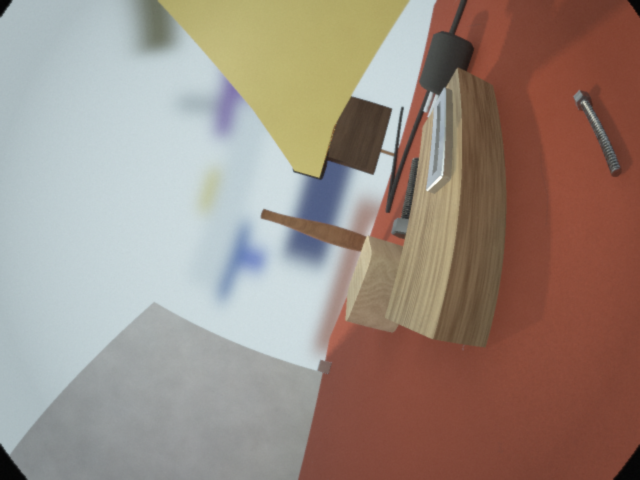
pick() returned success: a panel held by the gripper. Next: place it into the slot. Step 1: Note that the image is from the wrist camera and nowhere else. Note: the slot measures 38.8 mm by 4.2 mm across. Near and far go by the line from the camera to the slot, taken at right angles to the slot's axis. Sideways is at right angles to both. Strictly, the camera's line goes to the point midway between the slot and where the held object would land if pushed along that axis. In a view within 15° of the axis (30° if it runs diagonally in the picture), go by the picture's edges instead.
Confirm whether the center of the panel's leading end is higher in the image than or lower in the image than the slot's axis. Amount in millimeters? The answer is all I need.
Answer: 10.3 mm lower

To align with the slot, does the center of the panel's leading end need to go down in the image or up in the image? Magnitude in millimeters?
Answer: 10.3 mm up

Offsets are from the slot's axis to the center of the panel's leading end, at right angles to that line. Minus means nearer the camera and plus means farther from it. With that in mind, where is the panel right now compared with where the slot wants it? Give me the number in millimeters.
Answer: +13.4 mm

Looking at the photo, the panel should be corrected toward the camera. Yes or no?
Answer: Yes

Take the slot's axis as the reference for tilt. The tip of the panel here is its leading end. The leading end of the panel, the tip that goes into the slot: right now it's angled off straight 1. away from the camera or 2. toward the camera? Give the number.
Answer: 2
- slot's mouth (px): [437, 133]
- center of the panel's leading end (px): [384, 139]
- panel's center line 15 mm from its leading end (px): [352, 129]

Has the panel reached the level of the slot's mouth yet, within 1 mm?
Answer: no
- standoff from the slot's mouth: 19.3 mm
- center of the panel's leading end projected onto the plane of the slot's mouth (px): [423, 152]
